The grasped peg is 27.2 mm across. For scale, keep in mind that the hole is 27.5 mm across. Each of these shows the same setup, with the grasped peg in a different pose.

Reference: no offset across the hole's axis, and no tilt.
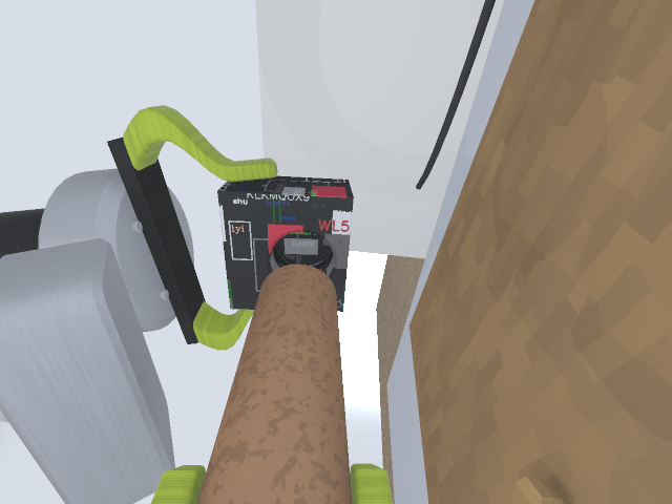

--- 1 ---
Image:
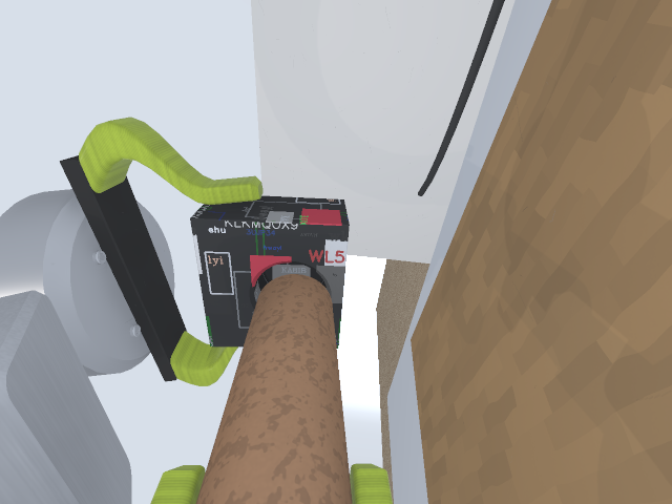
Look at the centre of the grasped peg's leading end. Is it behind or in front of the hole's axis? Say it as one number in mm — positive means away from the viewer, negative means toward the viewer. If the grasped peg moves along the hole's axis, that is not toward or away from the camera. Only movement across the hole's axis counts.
1.3

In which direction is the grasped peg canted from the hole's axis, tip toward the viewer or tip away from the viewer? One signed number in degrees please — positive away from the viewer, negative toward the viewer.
4.6

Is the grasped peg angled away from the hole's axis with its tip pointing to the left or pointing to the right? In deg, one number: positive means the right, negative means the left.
-0.6

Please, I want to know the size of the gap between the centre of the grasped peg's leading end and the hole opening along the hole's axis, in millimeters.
2.7 mm

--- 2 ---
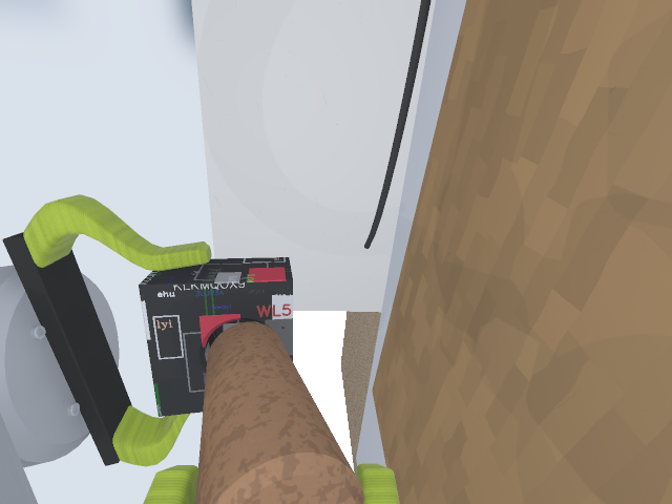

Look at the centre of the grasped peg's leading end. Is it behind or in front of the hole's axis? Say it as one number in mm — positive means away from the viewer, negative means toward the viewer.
-2.1

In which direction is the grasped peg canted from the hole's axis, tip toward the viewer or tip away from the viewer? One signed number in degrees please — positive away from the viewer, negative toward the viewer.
13.8

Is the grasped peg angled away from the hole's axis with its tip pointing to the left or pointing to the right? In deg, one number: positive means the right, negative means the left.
-6.9

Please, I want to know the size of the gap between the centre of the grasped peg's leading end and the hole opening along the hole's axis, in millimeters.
4.7 mm

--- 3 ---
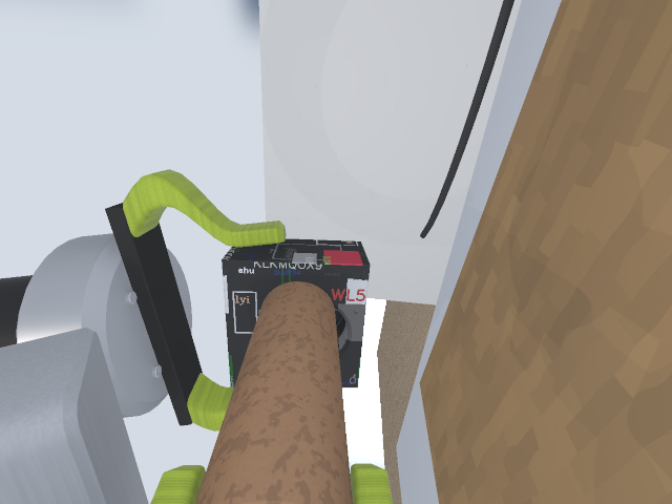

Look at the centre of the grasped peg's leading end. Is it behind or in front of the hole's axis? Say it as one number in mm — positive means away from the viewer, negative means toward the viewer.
-9.7

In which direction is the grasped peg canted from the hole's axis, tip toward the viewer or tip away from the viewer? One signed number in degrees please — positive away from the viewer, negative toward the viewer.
0.0

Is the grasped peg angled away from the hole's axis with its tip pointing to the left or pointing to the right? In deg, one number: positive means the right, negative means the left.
0.0

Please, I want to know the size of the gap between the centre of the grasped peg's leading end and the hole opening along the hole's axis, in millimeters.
0.2 mm

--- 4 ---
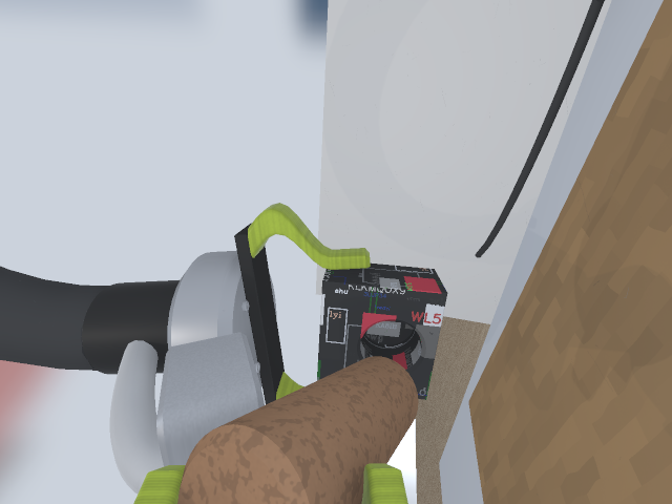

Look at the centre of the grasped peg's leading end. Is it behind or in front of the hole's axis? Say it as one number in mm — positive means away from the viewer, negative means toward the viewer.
-1.2

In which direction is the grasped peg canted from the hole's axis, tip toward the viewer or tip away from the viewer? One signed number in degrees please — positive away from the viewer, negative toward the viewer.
28.8

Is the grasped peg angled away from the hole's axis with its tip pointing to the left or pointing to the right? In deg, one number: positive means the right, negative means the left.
17.6

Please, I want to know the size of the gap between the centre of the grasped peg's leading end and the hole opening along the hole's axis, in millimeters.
27.9 mm

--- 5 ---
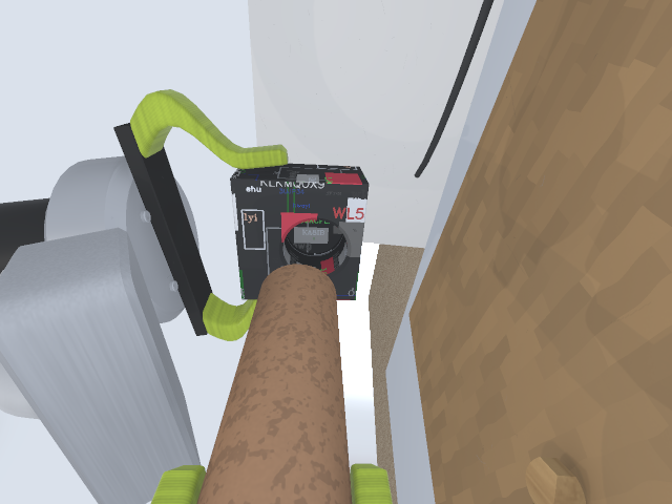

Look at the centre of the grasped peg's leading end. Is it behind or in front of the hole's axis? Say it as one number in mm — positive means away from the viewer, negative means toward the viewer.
4.6

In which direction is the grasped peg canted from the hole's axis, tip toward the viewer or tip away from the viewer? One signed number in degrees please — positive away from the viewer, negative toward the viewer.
1.7

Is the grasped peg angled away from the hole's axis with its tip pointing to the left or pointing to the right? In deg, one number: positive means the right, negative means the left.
1.8

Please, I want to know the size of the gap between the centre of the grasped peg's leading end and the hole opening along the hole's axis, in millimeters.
23.9 mm
